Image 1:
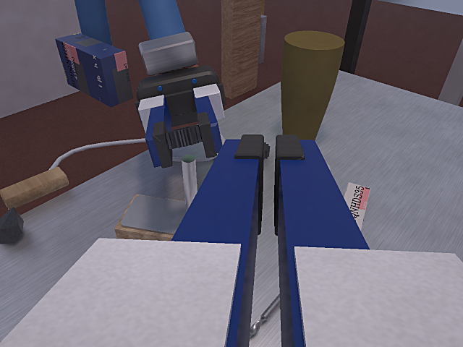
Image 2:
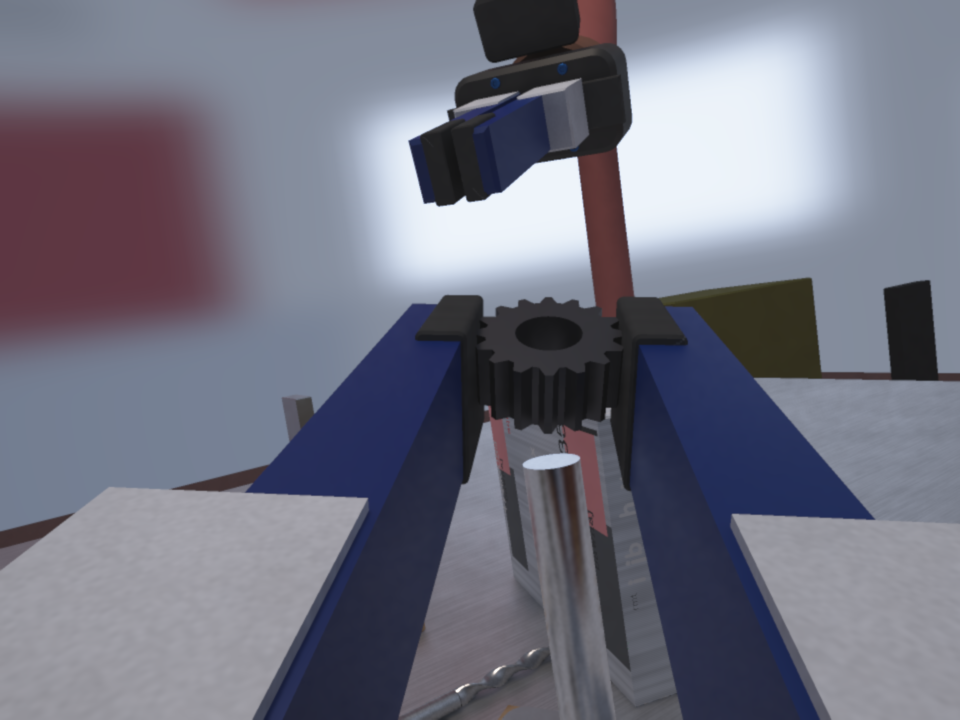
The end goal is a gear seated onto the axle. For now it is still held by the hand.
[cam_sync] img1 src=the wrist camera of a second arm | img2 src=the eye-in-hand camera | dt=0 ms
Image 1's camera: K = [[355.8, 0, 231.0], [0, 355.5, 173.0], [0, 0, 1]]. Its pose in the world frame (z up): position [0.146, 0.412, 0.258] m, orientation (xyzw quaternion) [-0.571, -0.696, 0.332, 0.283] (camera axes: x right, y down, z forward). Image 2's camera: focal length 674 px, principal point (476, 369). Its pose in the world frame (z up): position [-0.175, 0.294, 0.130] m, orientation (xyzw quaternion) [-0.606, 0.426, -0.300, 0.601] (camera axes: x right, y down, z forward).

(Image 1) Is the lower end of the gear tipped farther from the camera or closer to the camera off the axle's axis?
closer

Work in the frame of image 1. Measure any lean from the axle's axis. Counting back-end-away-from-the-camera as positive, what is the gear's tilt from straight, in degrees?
27 degrees

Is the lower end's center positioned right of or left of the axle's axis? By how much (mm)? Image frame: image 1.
1 mm left

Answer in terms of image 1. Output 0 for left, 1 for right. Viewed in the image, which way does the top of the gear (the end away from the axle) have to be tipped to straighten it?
1

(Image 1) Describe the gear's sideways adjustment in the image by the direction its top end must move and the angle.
Right, 9°
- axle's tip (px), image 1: (188, 158)
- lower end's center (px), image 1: (185, 144)
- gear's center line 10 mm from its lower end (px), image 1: (182, 131)
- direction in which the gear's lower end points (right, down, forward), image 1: [0.21, 0.95, 0.21]
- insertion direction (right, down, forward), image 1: [-0.02, 0.78, 0.62]
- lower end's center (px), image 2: (547, 388)
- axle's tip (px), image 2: (551, 461)
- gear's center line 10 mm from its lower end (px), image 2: (548, 341)
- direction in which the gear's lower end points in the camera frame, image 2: [0.04, 0.83, 0.55]
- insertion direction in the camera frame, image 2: [0.15, 0.98, 0.10]
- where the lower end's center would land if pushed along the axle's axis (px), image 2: (557, 459)
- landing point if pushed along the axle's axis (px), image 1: (186, 159)

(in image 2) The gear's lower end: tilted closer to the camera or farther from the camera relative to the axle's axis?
farther

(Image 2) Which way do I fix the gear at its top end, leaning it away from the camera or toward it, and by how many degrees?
Away from the camera, 28°
